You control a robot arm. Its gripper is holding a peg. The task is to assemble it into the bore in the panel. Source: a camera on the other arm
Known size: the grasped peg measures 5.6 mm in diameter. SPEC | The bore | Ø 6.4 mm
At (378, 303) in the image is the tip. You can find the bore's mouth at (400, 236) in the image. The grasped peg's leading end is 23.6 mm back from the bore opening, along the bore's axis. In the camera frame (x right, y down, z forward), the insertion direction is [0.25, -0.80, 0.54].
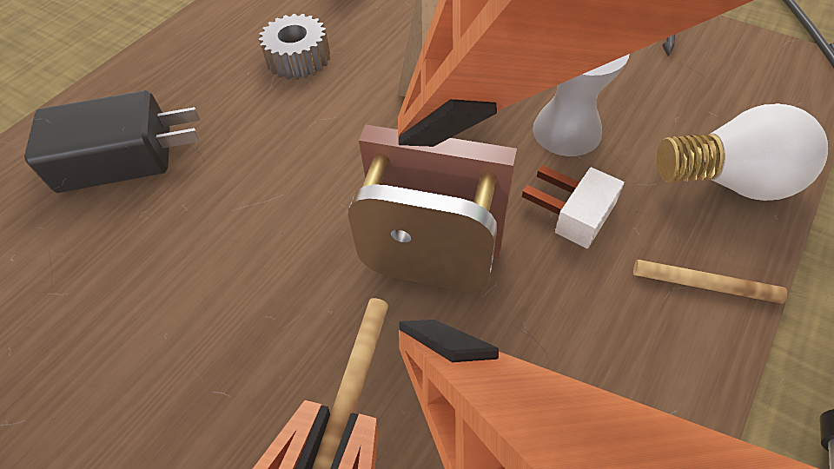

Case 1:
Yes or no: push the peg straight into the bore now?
Yes. It's lined up and straight, so guide it straight in.
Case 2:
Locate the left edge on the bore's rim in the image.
(391, 232)
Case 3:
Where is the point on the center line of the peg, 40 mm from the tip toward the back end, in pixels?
(331, 446)
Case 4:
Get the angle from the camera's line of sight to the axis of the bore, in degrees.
58°
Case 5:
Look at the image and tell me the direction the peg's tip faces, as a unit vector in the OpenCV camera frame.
[0.25, -0.80, 0.54]
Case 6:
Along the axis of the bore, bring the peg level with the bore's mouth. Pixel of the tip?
(400, 236)
